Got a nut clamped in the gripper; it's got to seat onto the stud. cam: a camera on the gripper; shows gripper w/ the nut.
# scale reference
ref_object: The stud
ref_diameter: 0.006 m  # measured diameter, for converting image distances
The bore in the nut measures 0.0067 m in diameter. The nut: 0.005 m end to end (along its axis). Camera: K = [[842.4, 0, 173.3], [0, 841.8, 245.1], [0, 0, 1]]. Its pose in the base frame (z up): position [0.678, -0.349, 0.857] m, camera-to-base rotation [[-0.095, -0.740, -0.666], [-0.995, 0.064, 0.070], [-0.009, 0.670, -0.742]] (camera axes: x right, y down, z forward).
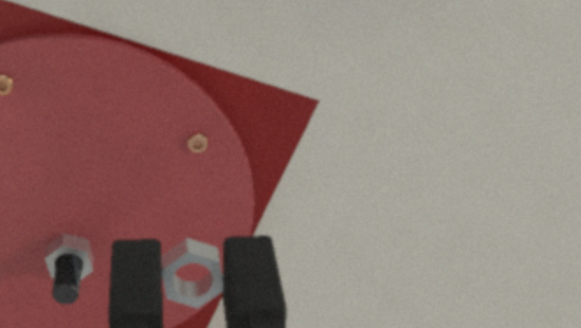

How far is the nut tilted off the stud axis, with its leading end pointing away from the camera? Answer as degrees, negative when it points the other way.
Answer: 7

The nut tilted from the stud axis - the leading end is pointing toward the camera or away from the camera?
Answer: away

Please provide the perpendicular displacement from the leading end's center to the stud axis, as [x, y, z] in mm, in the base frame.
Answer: [-25.6, 28.2, 3.9]

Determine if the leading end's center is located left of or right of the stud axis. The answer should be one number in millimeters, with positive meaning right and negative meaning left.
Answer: 23.8

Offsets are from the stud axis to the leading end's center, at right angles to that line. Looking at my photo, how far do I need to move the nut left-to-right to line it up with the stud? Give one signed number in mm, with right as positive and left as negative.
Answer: -23.8 mm

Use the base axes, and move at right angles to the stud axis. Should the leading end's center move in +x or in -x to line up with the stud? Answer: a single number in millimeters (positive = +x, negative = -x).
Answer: -25.6

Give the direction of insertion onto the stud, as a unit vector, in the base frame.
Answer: [-0.10, 0.05, -0.99]

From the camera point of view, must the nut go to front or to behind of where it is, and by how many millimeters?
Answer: To behind, 30.0 mm

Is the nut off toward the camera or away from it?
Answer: toward

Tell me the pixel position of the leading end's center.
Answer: (191,265)

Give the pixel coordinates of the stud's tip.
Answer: (65,294)

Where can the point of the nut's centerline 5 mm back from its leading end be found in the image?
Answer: (192,280)

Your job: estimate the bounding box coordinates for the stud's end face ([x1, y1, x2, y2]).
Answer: [52, 284, 78, 305]

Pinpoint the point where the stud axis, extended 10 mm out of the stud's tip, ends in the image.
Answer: (61,325)

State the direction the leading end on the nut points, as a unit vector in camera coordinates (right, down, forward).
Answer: [-0.02, -0.49, 0.87]

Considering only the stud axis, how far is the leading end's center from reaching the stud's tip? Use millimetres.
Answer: 27.4 mm

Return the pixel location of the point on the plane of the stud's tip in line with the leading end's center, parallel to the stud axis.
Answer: (185,180)

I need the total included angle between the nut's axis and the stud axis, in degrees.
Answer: 7°
